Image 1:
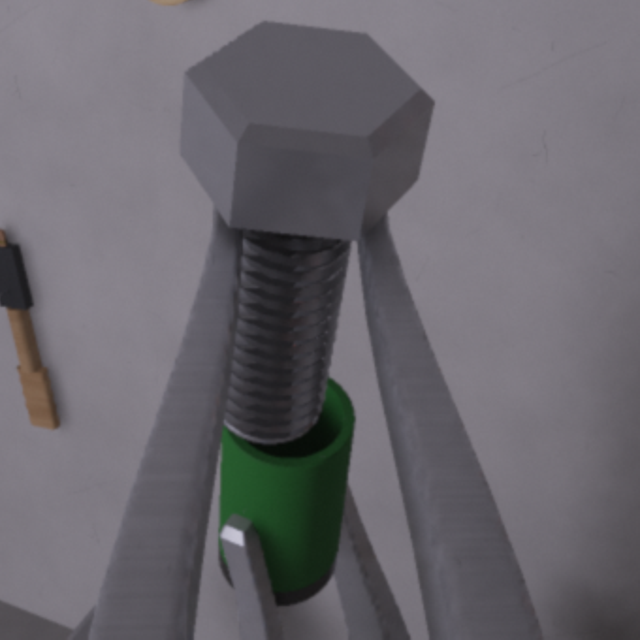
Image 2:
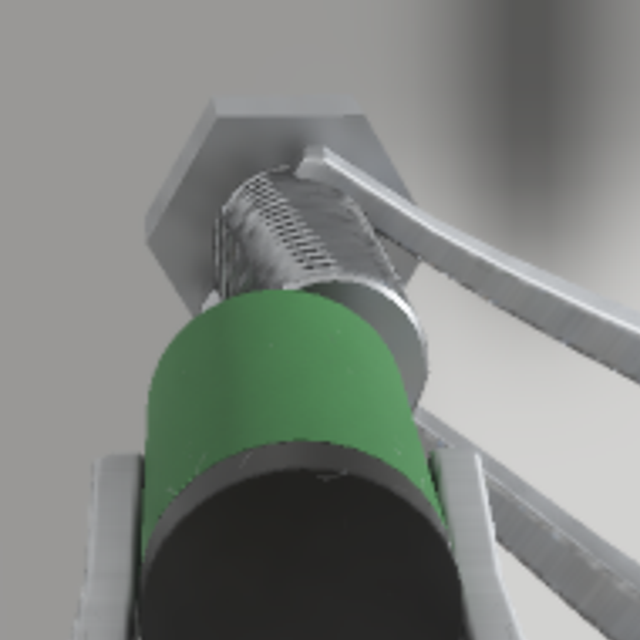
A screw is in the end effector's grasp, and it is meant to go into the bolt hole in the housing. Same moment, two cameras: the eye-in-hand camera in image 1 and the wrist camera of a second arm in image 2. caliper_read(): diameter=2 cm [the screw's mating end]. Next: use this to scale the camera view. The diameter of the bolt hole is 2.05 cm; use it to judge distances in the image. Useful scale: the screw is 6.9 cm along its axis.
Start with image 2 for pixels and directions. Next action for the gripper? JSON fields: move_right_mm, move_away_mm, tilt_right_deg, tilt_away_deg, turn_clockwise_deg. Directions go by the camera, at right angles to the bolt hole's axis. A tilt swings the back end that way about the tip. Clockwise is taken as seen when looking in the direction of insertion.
{"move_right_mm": -6.2, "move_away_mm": 0.2, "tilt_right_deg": 2, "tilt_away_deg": -2, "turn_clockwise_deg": 0}
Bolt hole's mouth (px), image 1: (289, 413)
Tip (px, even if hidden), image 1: (267, 401)
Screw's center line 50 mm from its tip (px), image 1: (297, 178)
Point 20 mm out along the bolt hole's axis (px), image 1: (295, 336)
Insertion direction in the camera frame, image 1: [-0.08, 0.81, 0.58]
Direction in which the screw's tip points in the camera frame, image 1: [-0.13, 0.81, 0.57]
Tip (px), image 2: (334, 368)
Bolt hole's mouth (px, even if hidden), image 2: (276, 410)
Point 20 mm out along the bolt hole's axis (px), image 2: (267, 341)
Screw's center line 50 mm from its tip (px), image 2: (293, 244)
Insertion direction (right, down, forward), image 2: [0.09, 0.35, -0.93]
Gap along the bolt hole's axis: 8.3 mm
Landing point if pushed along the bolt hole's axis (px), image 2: (340, 397)
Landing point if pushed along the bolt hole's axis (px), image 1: (265, 432)
